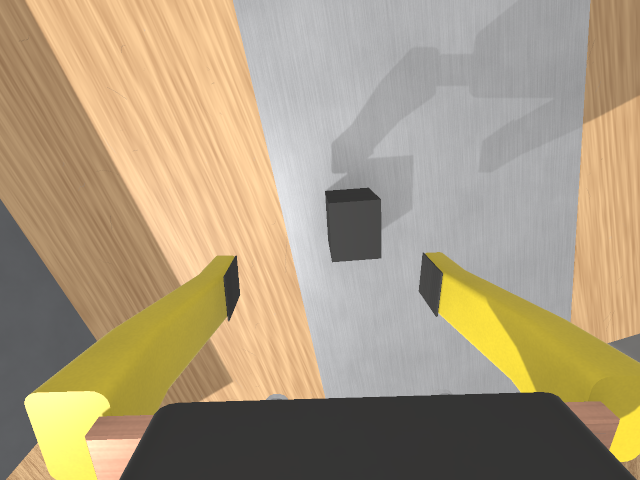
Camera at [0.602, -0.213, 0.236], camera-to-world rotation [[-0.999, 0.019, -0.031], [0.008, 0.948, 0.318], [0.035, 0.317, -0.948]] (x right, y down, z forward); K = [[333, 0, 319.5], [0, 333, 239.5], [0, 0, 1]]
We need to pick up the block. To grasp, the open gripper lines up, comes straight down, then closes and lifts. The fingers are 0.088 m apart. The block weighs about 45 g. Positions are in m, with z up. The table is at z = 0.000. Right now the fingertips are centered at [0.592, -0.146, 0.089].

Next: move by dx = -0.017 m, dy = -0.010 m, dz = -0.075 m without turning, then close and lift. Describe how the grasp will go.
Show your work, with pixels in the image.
Open fingertips: [283, 215] and [411, 213]
Their height above the table: 0.014 m
Way in: clear.
The fingers overlap it by 0.028 m from their tips.
Width at the pads: 0.032 m
Once gripped, the pads press on it head-on.
Weight: about 45 g
Center of mass: [351, 222], 0.004 m horizontally from the middle of where it's gripped
The pads can hold that.
Answer: It's held firmly, and lifts cleanly.
